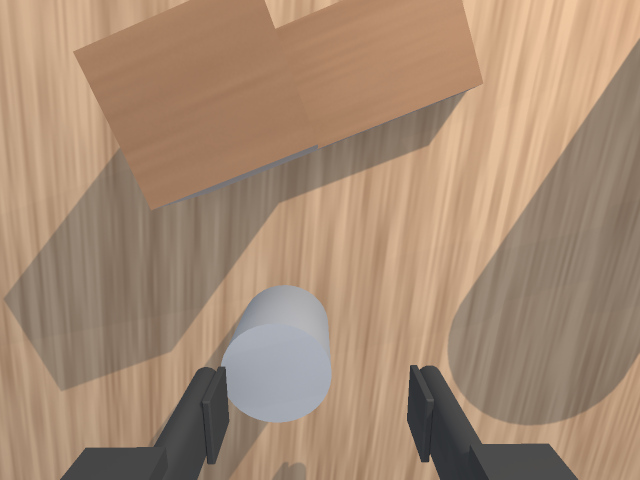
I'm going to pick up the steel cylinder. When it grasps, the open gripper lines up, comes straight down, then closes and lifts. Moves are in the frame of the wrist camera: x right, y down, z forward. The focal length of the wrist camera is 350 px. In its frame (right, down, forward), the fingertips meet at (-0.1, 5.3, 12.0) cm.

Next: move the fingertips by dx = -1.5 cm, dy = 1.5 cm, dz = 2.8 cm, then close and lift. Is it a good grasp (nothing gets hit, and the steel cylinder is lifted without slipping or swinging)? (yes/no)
no

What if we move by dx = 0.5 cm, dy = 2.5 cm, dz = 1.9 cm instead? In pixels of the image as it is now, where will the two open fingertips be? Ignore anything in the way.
(251, 436) and (407, 435)

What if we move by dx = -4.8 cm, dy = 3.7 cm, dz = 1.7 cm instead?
(115, 469) and (274, 468)

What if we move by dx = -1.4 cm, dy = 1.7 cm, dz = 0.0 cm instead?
(185, 442) and (366, 440)

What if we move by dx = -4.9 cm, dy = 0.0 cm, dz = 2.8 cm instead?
(129, 364) and (276, 363)

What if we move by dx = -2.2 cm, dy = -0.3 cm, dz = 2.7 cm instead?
(191, 359) and (339, 358)

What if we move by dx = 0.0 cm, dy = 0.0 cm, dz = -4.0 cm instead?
(182, 469) and (451, 467)
